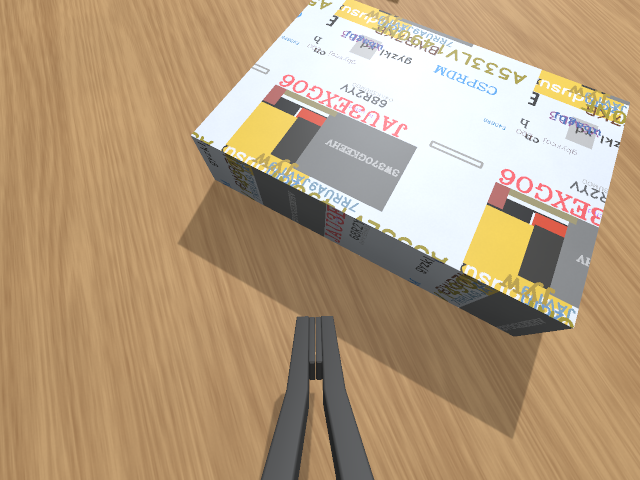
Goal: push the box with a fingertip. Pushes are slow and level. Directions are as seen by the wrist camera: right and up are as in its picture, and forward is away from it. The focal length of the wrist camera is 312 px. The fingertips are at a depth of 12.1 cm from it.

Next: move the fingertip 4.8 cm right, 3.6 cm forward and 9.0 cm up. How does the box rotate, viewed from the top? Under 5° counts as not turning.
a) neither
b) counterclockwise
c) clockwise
a

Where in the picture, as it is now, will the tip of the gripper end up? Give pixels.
[411, 127]

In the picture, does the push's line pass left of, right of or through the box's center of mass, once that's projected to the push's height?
Through it
